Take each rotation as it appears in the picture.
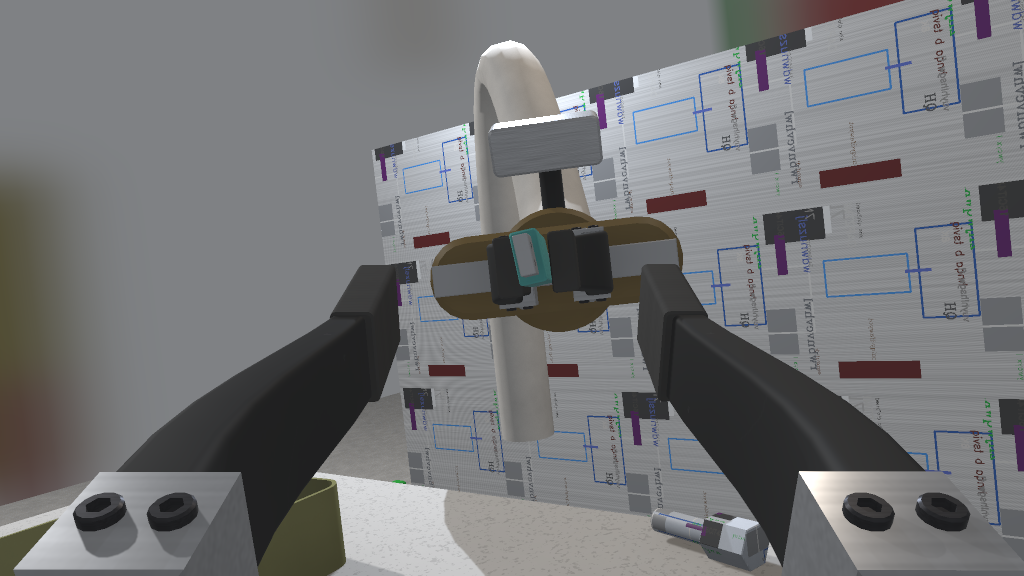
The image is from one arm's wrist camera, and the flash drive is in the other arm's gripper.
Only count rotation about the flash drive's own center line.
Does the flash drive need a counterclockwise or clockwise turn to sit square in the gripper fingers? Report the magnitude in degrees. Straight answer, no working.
Clockwise, 6.4 degrees
